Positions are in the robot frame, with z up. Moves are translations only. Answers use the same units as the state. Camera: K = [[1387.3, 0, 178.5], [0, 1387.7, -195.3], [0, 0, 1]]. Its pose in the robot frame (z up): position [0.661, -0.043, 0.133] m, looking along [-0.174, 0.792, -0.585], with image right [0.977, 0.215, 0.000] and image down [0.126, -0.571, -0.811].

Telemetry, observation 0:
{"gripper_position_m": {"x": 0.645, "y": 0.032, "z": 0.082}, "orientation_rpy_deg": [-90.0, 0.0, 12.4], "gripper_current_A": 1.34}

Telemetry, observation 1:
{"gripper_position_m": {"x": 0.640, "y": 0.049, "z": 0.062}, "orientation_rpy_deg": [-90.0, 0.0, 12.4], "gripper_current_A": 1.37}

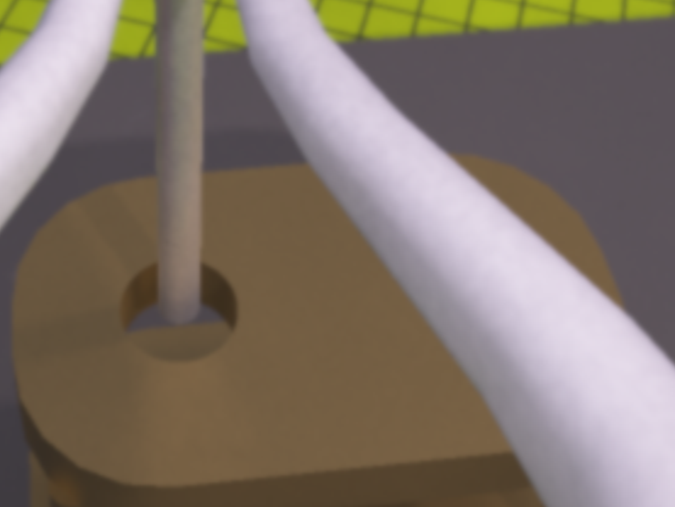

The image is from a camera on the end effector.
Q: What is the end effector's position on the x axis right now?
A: 0.640
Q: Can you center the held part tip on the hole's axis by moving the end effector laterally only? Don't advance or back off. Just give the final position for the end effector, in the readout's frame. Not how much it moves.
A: {"x": 0.640, "y": 0.049, "z": 0.062}
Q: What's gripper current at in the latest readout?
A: 1.37 A
